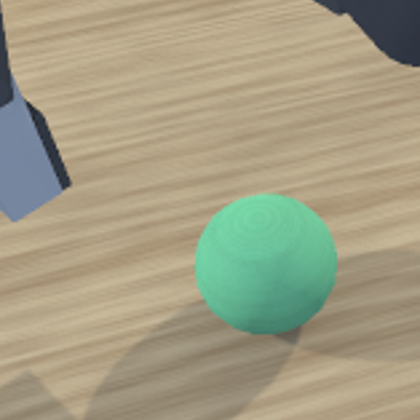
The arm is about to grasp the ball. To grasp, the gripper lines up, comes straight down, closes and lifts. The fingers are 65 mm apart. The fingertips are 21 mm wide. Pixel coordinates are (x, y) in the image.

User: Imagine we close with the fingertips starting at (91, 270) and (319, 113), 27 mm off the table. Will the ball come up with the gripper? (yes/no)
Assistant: no
